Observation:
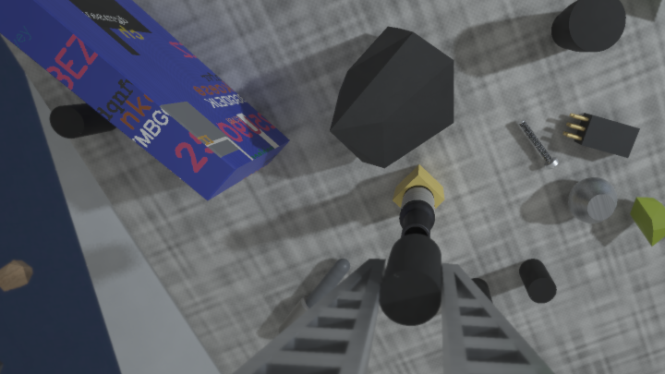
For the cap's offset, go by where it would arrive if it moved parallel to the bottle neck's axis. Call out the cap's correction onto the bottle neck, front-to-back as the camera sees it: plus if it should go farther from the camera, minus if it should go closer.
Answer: +9.2 mm

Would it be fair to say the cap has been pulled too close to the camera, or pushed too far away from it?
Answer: pulled

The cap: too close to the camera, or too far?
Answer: Too close

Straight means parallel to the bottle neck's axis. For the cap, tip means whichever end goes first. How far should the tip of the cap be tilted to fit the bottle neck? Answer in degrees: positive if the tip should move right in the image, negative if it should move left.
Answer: -2°
